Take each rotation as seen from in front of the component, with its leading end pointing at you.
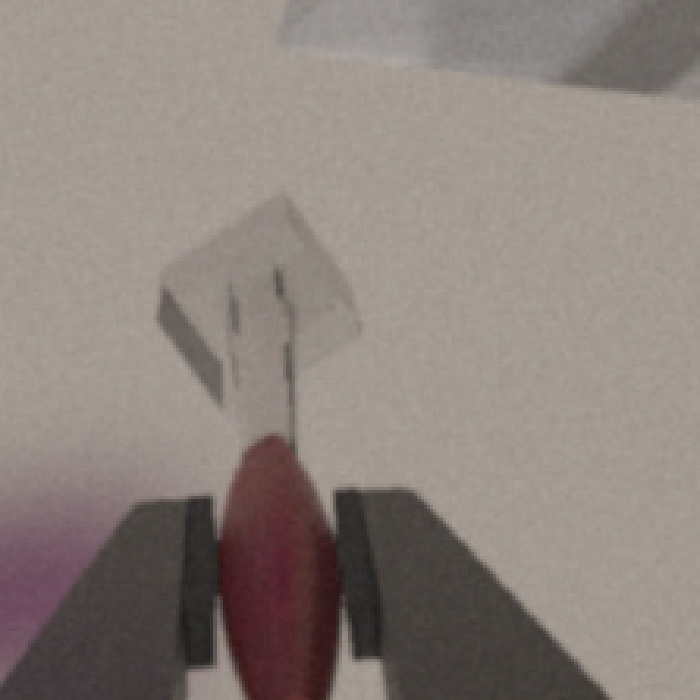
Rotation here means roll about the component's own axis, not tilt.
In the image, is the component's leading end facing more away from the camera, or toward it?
away

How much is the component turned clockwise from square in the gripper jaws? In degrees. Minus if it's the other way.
31
